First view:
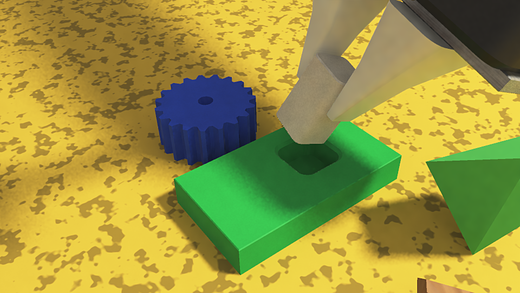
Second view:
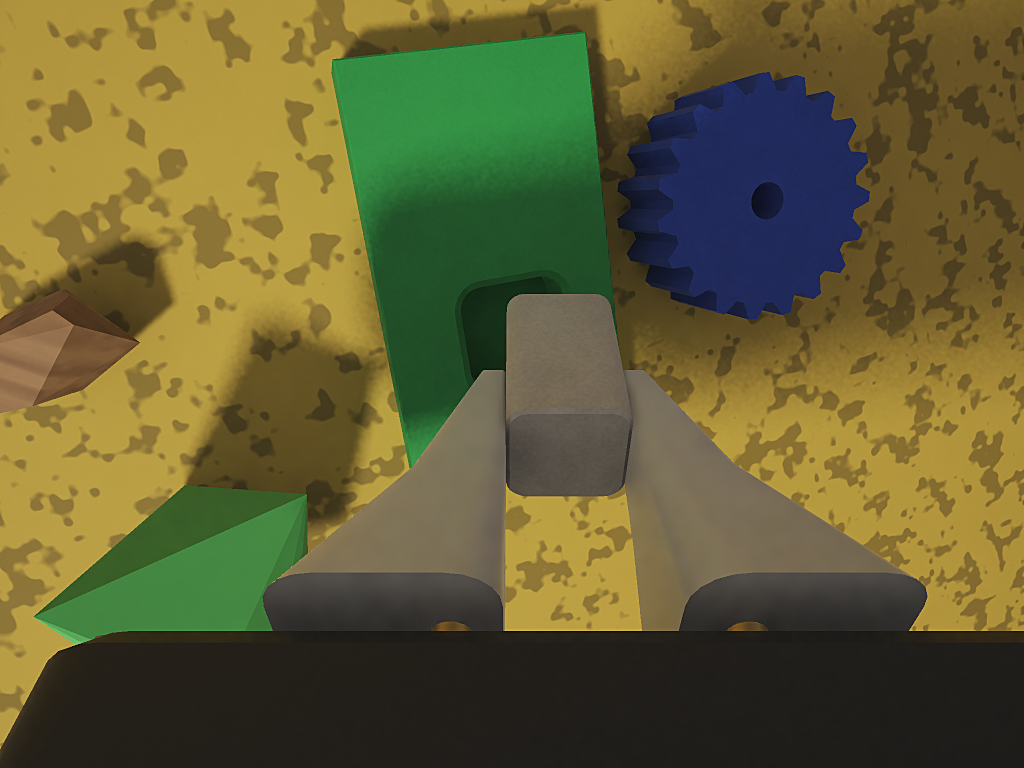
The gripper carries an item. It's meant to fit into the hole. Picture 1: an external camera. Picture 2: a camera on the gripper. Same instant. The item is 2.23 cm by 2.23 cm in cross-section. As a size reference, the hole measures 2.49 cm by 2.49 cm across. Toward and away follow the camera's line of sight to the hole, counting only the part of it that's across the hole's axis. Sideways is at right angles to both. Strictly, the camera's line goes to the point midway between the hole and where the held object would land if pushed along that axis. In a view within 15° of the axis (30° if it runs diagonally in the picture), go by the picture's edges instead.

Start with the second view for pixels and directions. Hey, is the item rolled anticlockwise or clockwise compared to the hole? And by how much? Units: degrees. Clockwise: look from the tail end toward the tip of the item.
clockwise, 5 degrees
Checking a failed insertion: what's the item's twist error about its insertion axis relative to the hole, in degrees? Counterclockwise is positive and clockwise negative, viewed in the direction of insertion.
-5°
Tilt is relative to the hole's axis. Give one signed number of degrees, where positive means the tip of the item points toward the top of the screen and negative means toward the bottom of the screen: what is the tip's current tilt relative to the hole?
29
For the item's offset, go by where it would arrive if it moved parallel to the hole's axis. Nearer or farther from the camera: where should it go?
nearer
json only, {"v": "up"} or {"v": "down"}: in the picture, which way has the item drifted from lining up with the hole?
{"v": "up"}
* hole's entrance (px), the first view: [308, 152]
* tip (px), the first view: [300, 128]
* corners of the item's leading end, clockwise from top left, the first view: [274, 113], [304, 114], [325, 143], [295, 144]
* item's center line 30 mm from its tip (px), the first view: [333, 82]
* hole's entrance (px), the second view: [518, 335]
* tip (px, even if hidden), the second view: [557, 335]
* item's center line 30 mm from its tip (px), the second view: [565, 427]
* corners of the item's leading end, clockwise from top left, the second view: [510, 294], [608, 294], [600, 372], [510, 372]
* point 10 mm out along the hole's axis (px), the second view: [530, 342]
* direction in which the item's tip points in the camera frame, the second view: [0.00, -0.63, 0.77]
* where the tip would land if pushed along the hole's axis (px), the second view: [541, 326]
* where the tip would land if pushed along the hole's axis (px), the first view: [299, 147]
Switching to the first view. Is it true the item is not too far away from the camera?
No
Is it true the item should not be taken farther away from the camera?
Yes
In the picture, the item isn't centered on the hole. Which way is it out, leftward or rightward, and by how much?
Leftward, 5 mm
